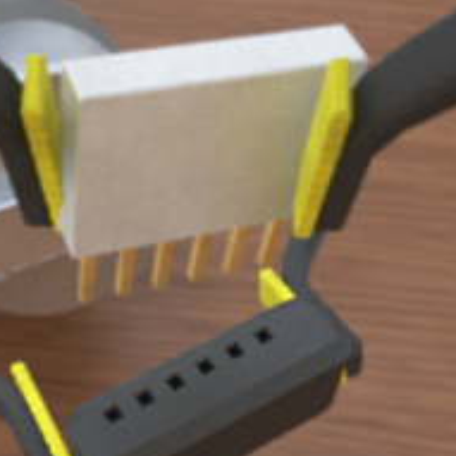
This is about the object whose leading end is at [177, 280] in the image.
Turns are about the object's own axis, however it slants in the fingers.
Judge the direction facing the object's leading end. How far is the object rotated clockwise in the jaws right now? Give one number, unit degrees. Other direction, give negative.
+22.1
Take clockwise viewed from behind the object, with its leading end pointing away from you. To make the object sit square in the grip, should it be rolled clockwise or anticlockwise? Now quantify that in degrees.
clockwise, 22.1°
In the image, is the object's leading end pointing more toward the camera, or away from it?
away
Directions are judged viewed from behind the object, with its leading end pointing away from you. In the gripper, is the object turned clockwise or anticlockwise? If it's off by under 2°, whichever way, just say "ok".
anticlockwise
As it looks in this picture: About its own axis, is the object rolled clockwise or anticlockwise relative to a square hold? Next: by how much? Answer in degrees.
anticlockwise, 22.1°
